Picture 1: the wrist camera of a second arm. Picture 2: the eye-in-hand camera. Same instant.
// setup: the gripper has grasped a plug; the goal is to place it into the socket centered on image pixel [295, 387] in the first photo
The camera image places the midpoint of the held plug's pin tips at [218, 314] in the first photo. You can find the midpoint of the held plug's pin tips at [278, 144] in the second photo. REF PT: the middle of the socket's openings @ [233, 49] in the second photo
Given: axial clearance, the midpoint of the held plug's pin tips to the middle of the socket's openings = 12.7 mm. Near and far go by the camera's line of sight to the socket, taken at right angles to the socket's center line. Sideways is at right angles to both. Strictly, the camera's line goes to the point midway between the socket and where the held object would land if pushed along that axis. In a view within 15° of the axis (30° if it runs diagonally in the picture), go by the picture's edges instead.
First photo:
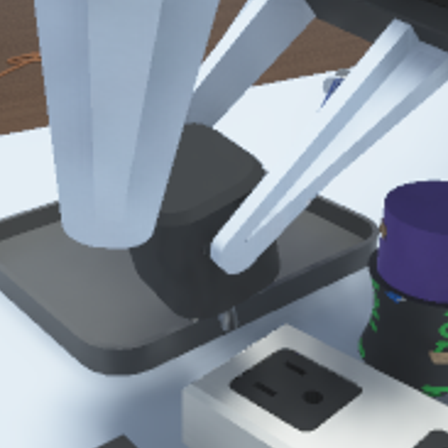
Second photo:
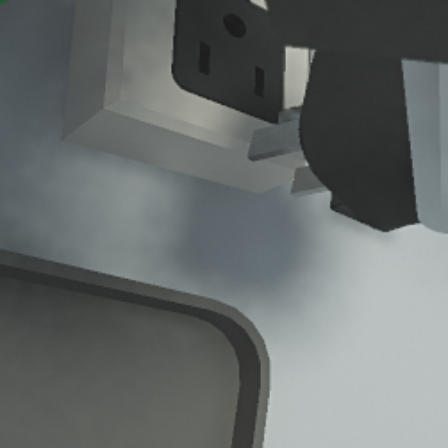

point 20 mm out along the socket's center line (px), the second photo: [289, 10]
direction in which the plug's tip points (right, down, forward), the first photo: [0.21, 0.74, 0.64]
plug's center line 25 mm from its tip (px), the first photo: [201, 247]
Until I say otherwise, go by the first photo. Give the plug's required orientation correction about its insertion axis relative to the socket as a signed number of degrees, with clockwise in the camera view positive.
-15°
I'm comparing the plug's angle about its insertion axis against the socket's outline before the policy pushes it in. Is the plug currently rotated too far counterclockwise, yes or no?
No.
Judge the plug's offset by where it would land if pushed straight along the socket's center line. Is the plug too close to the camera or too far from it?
Too far
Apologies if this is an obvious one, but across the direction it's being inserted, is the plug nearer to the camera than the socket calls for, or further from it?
further
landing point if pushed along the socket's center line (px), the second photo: [242, 162]
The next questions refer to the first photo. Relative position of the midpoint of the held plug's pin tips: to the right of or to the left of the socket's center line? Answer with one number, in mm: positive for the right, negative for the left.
-22
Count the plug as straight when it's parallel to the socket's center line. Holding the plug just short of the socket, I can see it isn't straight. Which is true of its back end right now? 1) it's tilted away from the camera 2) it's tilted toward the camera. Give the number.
2
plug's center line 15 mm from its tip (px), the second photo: [342, 129]
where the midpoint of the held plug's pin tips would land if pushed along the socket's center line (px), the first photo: [218, 351]
